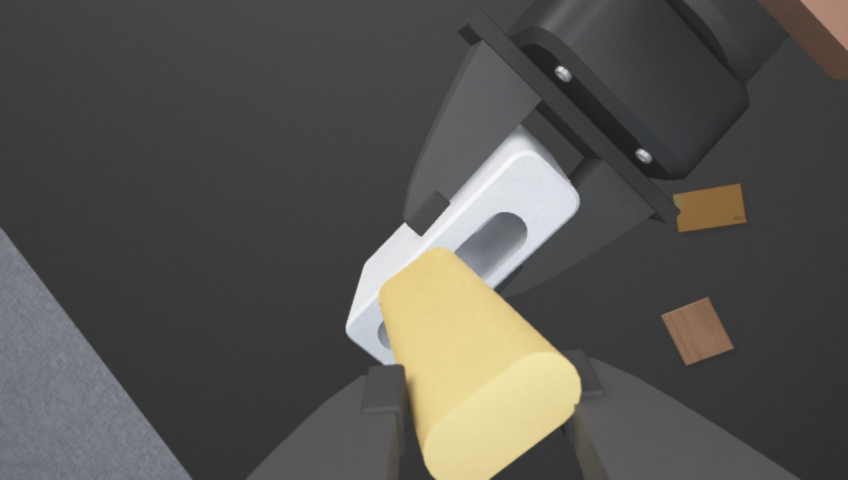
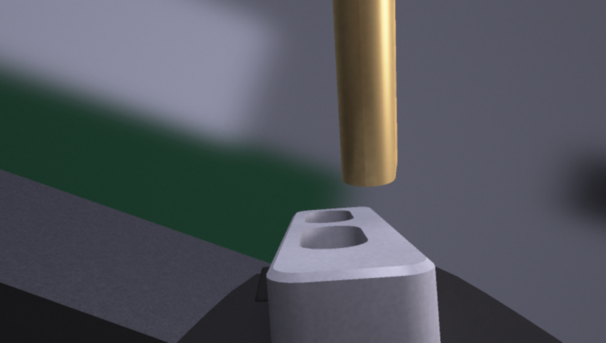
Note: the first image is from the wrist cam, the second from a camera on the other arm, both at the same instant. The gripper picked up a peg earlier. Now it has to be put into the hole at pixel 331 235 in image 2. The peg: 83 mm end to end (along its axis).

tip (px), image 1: (419, 282)
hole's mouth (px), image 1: (488, 249)
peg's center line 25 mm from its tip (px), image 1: (434, 308)
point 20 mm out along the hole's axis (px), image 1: (493, 278)
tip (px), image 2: (370, 169)
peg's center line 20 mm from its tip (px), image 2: (368, 87)
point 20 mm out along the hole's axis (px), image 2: (324, 139)
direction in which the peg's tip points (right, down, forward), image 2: [0.08, 0.95, 0.29]
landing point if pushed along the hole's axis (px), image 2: (374, 220)
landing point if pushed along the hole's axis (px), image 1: (421, 263)

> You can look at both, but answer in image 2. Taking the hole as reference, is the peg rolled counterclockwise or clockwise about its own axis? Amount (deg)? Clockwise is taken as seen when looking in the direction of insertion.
13° clockwise

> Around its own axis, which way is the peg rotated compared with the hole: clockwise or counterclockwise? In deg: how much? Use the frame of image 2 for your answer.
13° clockwise

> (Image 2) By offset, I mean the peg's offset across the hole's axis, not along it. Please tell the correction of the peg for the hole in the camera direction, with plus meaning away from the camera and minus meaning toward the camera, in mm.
-17.7 mm

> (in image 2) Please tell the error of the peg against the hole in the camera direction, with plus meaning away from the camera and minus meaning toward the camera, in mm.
+17.7 mm

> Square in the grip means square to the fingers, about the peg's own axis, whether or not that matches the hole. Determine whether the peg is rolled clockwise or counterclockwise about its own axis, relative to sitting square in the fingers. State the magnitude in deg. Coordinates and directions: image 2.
30° counterclockwise

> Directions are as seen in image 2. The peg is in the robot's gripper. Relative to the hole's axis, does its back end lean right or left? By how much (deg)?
1° right

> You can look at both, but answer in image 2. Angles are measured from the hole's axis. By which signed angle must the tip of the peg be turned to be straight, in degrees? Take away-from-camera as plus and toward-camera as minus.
-16°

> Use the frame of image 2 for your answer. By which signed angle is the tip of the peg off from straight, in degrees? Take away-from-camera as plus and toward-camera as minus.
+16°

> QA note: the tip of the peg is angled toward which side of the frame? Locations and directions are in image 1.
Left

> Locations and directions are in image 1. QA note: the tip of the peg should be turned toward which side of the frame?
Right
